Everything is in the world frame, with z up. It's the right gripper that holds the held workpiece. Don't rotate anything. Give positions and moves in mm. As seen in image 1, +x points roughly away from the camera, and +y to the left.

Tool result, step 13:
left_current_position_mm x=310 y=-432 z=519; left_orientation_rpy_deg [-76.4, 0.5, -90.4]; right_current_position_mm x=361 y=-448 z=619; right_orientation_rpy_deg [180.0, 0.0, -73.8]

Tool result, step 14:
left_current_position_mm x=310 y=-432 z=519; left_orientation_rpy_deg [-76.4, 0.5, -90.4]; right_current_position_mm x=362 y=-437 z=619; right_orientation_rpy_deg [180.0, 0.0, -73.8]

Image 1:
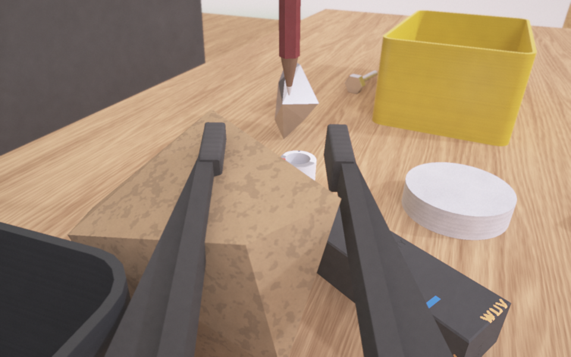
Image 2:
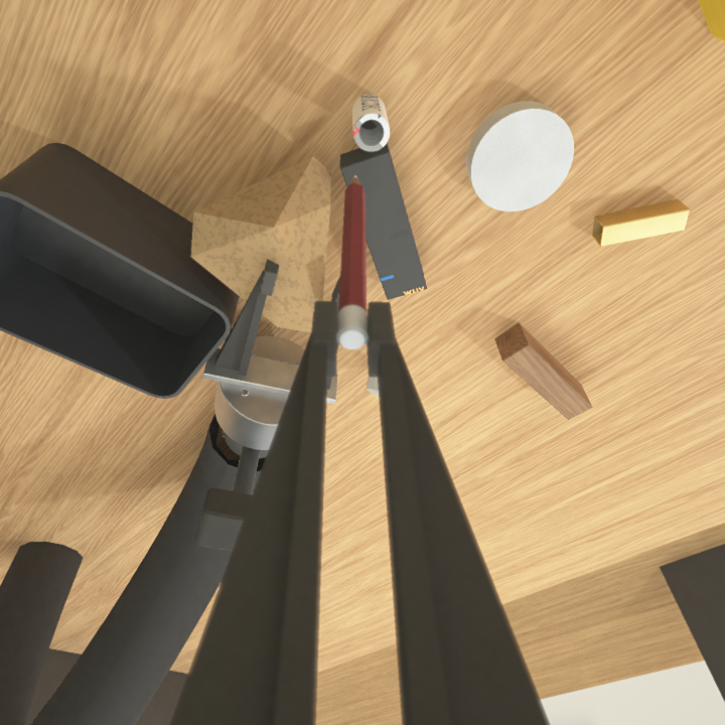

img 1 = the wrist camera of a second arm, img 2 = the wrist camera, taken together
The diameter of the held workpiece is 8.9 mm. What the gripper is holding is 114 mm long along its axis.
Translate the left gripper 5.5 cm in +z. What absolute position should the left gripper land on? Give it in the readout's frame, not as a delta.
x=310 y=-432 z=574
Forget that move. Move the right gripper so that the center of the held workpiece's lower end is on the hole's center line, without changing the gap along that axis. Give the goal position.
x=372 y=-443 z=619
